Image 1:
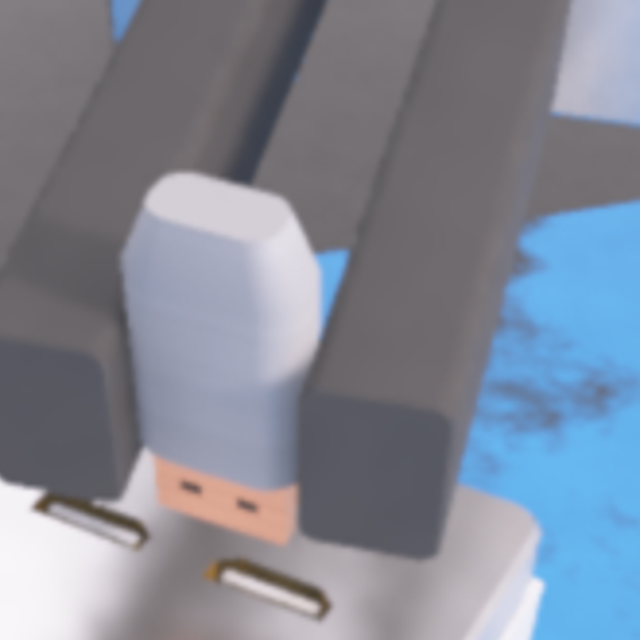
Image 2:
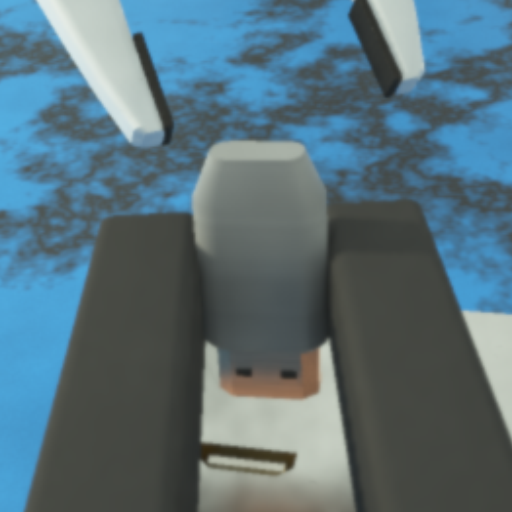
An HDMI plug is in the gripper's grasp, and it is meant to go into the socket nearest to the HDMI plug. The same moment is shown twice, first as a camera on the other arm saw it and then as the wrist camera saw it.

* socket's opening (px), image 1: (270, 586)
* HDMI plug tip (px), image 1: (230, 510)
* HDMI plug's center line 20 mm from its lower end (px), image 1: (224, 359)
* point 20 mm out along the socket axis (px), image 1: (279, 436)
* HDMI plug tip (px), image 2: (269, 389)
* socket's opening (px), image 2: (245, 459)
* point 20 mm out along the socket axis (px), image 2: (235, 354)
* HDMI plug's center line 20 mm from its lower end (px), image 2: (262, 264)
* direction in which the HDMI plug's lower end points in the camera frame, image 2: [0.06, 0.91, 0.42]
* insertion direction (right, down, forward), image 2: [0.07, 0.85, 0.53]
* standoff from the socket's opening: 11.3 mm
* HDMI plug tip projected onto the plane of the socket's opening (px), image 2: (274, 446)
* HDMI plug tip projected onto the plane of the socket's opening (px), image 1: (227, 591)
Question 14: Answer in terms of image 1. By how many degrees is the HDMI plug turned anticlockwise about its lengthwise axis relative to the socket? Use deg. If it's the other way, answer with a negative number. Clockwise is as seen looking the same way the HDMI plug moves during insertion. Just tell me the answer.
+3.4
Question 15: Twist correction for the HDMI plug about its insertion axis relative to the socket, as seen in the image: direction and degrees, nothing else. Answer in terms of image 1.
clockwise 3.4°
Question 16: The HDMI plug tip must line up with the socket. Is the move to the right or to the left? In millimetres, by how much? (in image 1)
4.6 mm right
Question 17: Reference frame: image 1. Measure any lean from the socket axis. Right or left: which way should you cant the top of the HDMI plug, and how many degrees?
Right, 2.4 degrees
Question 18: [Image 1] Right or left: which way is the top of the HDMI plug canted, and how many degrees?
Left, 2.4 degrees
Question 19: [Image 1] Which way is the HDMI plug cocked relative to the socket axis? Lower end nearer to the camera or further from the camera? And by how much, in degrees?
7.0° further
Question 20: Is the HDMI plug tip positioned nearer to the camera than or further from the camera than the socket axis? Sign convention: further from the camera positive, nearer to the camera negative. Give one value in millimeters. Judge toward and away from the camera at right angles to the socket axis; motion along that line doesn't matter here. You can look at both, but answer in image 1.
-1.1
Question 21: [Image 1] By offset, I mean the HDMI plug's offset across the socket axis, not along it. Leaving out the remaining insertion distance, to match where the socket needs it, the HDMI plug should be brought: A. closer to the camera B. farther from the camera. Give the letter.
B
